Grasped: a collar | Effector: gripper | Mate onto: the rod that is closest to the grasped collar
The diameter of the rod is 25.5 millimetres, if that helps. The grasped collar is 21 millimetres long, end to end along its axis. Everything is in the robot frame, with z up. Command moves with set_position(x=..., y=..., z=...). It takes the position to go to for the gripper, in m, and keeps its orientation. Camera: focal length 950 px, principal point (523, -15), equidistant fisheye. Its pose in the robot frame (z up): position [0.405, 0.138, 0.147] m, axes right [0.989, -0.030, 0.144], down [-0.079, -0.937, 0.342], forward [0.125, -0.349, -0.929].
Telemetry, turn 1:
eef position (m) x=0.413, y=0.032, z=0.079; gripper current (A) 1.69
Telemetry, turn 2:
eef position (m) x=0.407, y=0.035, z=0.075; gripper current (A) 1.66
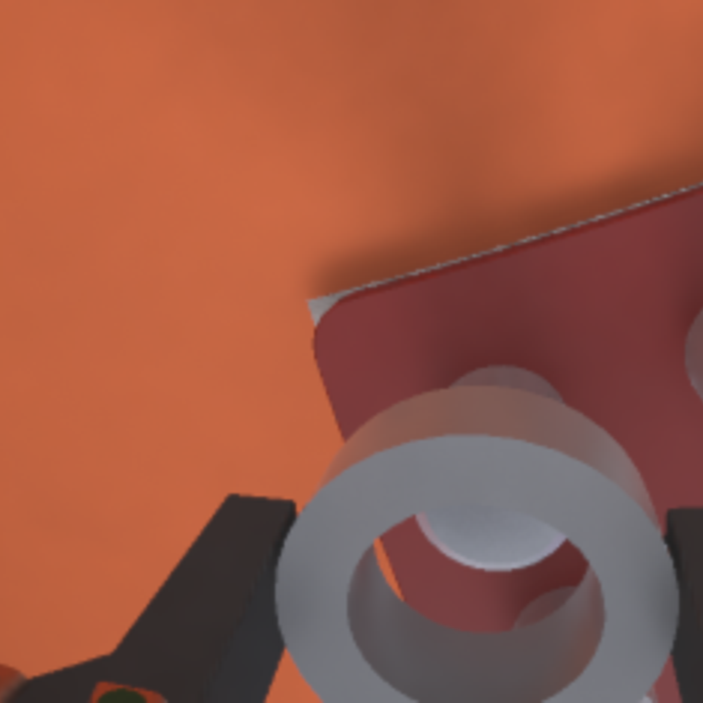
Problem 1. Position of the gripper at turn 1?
x=0.413, y=0.032, z=0.079
